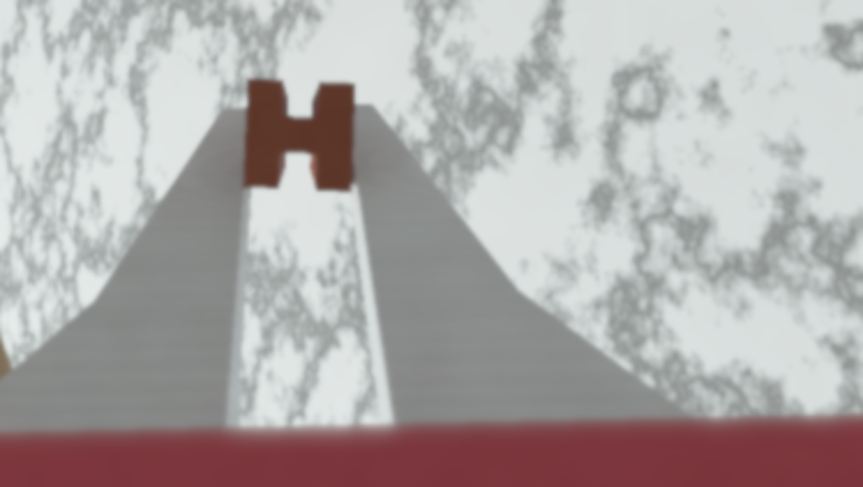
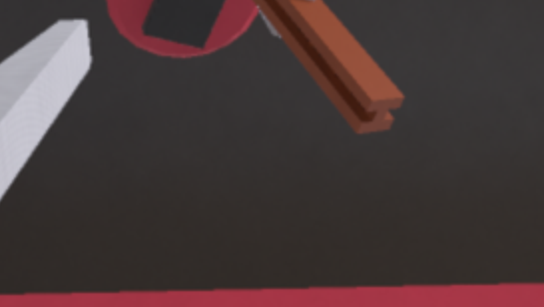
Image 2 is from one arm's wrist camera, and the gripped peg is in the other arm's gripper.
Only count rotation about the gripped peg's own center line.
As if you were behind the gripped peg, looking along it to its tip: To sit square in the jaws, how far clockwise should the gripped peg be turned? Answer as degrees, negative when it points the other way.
-4
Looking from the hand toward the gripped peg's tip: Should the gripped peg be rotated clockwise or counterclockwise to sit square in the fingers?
Counterclockwise
